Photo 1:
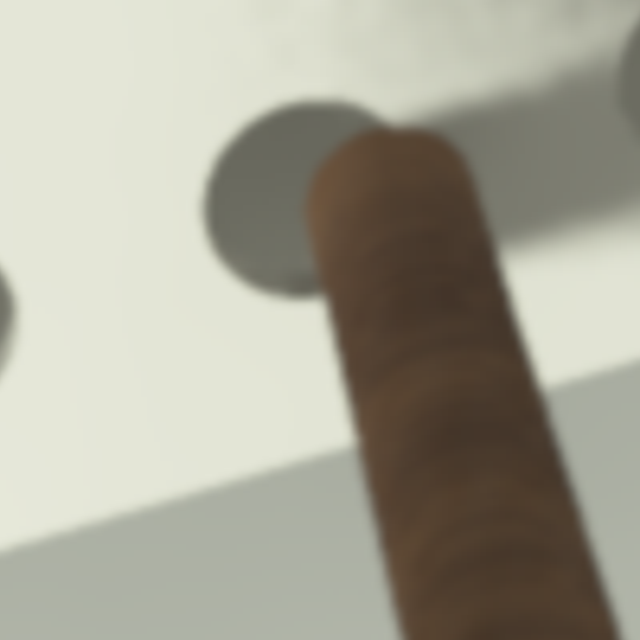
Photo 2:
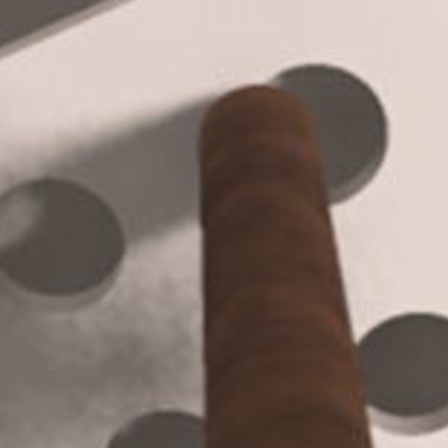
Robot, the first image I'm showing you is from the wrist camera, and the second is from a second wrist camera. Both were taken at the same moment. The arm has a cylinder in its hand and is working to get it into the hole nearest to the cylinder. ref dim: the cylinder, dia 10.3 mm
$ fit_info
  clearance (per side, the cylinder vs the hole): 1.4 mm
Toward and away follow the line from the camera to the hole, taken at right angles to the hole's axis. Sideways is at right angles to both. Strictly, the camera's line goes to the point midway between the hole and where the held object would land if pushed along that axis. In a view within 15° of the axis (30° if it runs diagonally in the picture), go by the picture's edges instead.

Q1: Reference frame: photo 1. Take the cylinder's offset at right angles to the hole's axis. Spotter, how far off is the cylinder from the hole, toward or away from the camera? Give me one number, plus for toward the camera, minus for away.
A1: -1.8 mm
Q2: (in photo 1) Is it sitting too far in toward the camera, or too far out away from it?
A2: Too far out away from it
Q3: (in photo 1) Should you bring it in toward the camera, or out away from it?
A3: In toward the camera
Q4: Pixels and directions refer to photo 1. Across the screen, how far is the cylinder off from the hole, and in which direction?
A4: 4.5 mm to the right
